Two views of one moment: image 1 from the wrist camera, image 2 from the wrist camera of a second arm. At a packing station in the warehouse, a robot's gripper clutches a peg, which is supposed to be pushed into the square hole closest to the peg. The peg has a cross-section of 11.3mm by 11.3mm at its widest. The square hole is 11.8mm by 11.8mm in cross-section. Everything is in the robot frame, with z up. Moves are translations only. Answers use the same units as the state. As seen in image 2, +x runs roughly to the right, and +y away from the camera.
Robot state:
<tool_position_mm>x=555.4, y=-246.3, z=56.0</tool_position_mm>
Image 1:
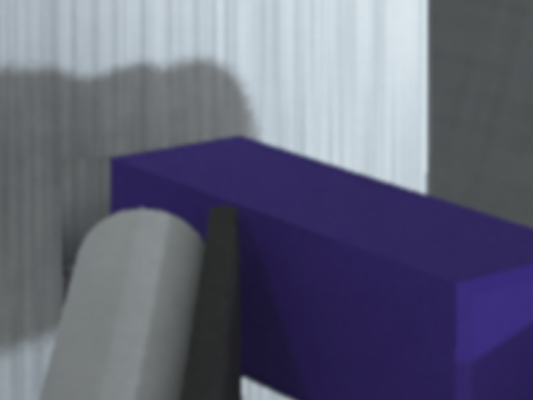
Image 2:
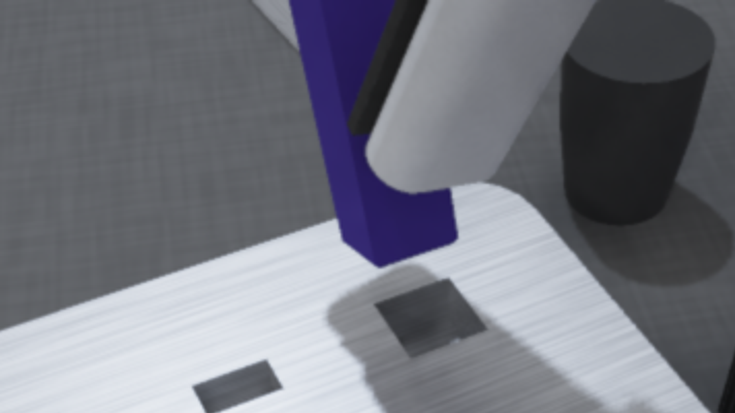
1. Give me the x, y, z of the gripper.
x=555.4, y=-246.3, z=56.0
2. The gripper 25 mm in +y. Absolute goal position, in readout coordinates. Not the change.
x=555.4, y=-221.3, z=56.0
